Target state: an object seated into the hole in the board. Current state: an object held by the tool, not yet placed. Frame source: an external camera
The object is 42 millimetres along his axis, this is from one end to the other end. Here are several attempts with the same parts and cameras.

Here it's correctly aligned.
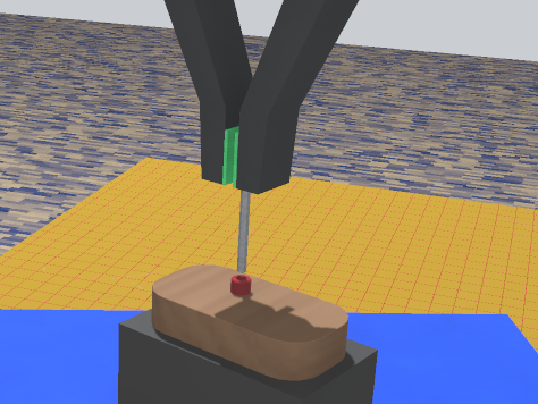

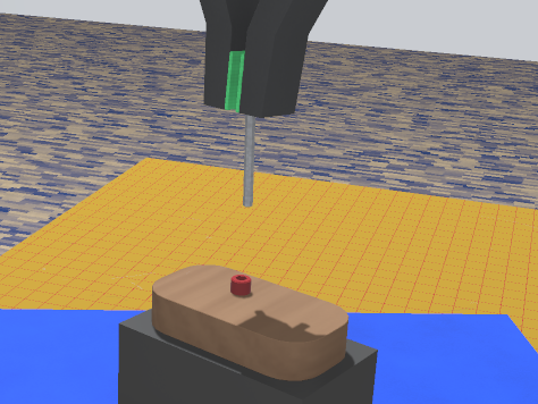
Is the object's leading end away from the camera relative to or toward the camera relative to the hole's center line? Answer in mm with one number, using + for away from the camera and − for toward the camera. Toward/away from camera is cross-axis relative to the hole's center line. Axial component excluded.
-1.0
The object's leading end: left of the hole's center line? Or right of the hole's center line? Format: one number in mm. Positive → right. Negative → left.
0.9
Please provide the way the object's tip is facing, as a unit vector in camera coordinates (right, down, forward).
[-0.01, 0.95, 0.32]

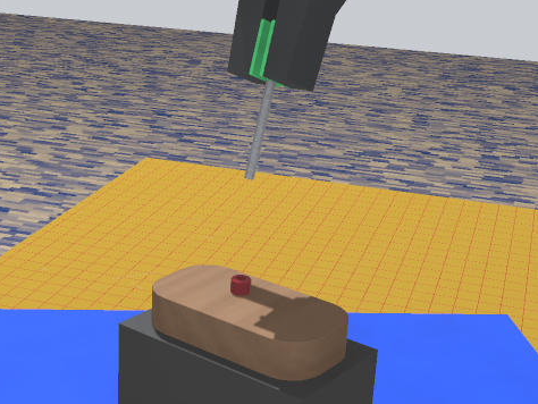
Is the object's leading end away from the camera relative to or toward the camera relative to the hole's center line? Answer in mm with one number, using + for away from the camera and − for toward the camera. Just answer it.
-0.6
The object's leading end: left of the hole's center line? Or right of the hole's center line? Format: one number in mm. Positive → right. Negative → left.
0.8
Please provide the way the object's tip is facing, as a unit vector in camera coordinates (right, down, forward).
[-0.22, 0.98, 0.02]

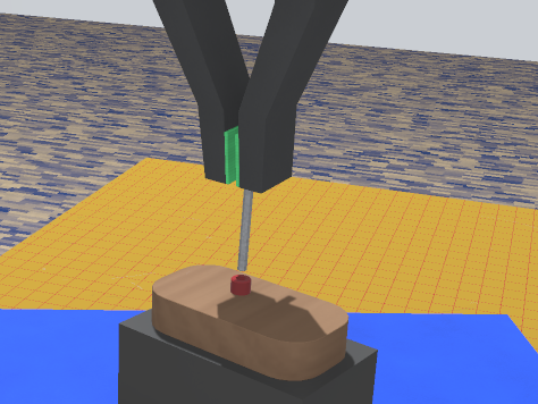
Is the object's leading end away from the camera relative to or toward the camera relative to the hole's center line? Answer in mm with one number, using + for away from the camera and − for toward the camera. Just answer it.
3.2
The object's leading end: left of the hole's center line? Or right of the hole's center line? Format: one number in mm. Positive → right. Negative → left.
0.1
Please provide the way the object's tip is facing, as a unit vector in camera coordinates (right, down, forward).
[-0.07, 0.97, 0.24]
